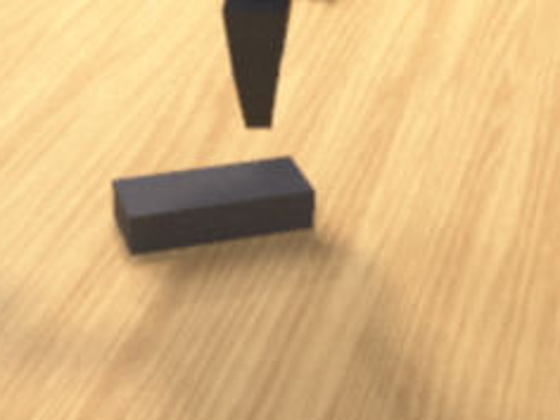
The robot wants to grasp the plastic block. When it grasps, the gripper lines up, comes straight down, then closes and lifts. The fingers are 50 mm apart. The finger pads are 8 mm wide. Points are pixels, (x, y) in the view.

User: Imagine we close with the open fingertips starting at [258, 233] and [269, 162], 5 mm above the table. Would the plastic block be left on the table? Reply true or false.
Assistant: false
